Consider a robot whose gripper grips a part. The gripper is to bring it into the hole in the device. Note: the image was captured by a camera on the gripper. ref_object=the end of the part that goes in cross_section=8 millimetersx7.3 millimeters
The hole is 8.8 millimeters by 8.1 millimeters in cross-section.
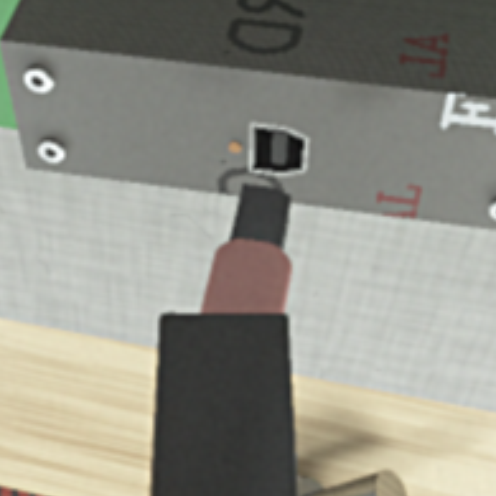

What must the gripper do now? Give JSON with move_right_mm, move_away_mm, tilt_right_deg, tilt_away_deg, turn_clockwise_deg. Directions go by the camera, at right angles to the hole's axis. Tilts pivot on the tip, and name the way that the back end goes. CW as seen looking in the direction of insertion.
{"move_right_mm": 0.0, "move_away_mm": 0.0, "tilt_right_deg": 0, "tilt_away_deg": 0, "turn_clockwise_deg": 0}
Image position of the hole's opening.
(278, 151)
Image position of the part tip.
(266, 205)
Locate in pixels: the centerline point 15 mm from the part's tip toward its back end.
(249, 279)
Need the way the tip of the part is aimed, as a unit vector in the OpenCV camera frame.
[0.18, -0.81, 0.55]
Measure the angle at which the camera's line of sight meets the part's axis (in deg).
45
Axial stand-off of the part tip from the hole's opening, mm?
11.9 mm
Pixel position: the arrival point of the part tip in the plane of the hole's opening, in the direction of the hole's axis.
(278, 151)
